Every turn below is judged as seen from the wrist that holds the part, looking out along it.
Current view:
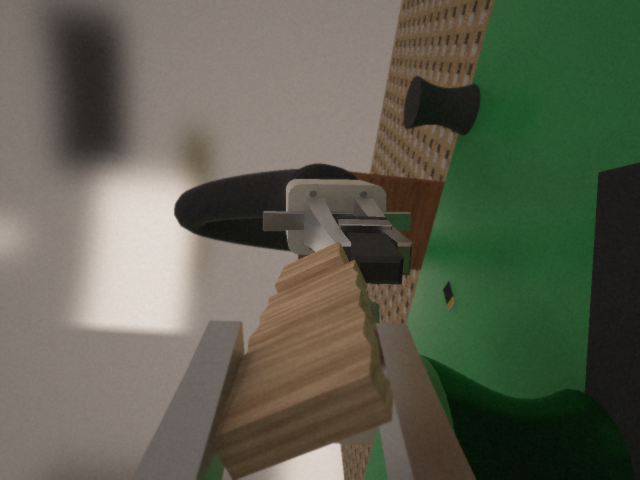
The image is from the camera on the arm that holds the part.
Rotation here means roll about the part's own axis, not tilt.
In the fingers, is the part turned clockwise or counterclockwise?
Counterclockwise
